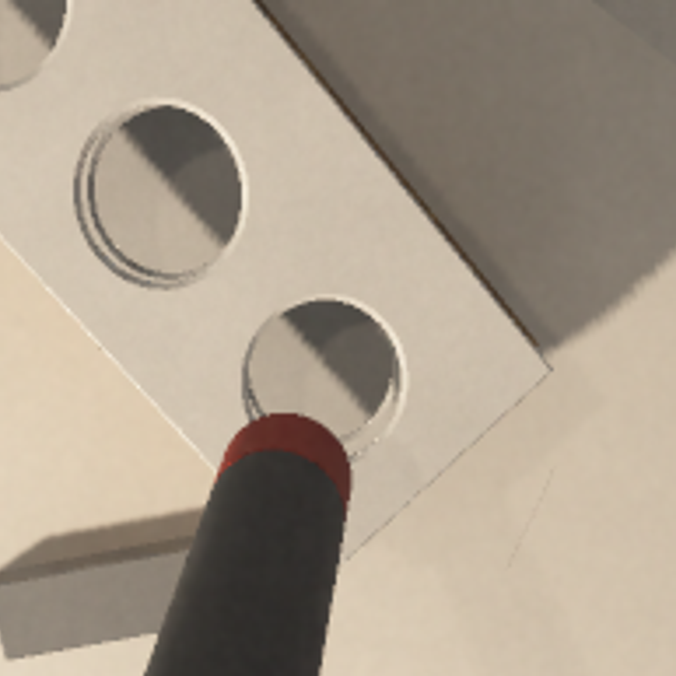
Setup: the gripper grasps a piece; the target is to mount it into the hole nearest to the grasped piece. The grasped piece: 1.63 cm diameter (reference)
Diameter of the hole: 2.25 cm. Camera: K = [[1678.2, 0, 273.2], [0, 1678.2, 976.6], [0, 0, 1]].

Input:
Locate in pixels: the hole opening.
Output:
(324,383)
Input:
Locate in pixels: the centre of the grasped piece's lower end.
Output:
(286,476)
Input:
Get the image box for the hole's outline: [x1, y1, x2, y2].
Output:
[247, 300, 401, 462]
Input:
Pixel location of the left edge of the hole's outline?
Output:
(246,383)
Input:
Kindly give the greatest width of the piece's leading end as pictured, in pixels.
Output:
116
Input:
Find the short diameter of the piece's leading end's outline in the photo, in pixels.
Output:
112
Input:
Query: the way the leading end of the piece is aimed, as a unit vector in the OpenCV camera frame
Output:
[0.10, -0.58, 0.81]
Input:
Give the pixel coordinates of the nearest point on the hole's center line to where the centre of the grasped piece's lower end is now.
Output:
(333,428)
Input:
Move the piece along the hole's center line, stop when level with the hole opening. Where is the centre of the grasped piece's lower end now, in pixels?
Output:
(284,424)
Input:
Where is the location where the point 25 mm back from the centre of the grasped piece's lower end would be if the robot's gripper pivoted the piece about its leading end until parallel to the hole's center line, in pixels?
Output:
(288,517)
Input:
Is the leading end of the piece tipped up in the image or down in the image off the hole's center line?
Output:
up
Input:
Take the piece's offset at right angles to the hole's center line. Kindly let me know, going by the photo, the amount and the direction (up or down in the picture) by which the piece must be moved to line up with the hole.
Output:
Up, 5.7 mm
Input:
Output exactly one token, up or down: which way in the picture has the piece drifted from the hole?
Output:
down
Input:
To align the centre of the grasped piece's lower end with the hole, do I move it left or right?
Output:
right
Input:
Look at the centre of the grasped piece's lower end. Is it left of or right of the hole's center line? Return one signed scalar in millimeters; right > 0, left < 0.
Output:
-5.7
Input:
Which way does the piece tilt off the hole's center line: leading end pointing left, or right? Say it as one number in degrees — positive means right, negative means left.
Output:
6
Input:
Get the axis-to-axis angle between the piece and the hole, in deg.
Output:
11
